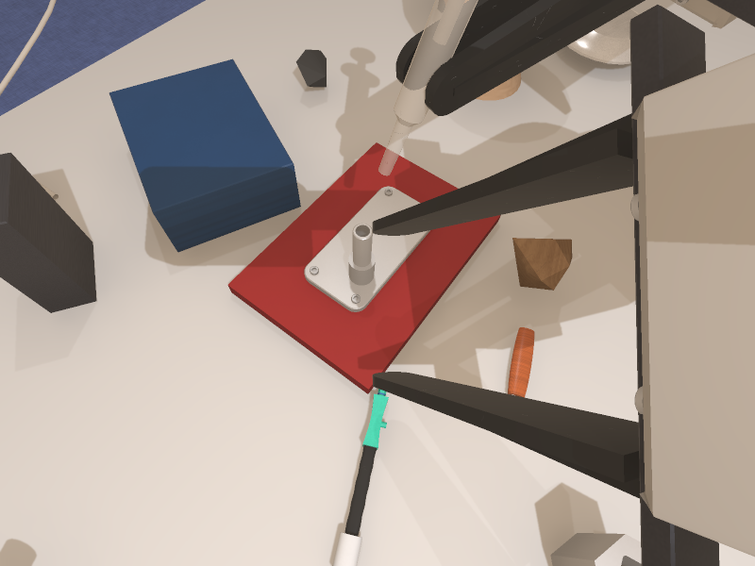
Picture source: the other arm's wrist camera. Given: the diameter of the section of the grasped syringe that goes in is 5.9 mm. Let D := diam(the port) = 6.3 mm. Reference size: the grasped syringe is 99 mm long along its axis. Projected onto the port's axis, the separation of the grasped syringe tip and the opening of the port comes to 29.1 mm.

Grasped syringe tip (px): (384, 171)
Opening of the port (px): (362, 230)
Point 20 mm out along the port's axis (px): (363, 200)
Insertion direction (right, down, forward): [-0.04, 0.47, 0.88]
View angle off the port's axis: 35.6 degrees
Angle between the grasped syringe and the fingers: 62.4 degrees
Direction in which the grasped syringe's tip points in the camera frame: [-0.31, 0.59, 0.74]
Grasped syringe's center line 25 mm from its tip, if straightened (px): (388, 118)
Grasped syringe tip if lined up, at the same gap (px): (364, 185)
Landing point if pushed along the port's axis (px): (380, 218)

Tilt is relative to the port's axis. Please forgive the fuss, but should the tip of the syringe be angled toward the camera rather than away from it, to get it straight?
No

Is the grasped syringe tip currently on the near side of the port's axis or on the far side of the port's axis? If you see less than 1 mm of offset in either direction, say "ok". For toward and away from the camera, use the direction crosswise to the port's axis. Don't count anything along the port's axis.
Far side

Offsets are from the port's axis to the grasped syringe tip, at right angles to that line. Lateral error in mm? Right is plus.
7.3 mm

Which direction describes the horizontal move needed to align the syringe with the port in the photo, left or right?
Left
